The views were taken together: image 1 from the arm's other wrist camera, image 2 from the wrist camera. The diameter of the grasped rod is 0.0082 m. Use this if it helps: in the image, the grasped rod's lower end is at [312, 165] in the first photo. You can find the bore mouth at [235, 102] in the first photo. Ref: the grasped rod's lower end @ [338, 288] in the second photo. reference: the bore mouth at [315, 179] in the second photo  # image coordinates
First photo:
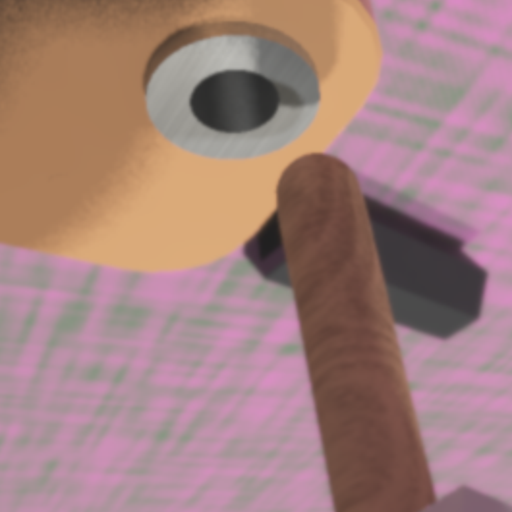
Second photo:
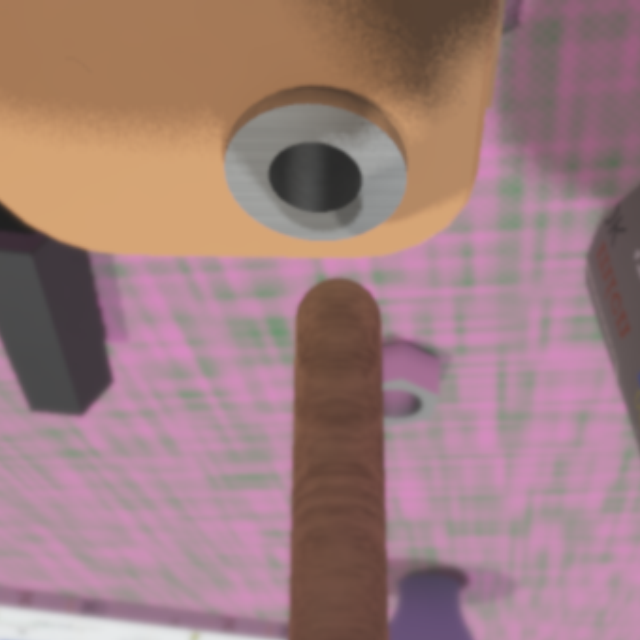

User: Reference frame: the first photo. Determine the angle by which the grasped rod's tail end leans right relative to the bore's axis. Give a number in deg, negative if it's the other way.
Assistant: +1

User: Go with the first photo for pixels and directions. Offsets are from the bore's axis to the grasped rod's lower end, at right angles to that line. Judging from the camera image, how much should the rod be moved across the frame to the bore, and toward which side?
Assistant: 6 mm toward the left

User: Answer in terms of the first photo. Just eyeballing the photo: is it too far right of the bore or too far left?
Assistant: It's too far right.

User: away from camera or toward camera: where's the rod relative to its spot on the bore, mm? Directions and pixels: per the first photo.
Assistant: away from camera, 2 mm

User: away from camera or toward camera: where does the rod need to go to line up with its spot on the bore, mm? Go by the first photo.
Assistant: toward camera, 2 mm

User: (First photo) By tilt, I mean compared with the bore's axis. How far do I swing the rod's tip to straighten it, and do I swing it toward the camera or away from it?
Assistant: 3°, toward the camera
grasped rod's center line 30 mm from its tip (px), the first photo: [371, 438]
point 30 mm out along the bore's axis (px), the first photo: [272, 371]
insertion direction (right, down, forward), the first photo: [-0.18, -0.88, 0.43]
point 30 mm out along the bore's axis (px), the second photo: [290, 468]
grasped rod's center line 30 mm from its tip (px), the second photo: [338, 583]
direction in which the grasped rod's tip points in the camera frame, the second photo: [0.00, -0.92, 0.39]
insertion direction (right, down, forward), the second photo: [0.06, -0.92, 0.38]
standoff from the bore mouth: 0.007 m
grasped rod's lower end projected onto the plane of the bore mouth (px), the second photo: [342, 226]
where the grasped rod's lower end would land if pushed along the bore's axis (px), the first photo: [301, 107]
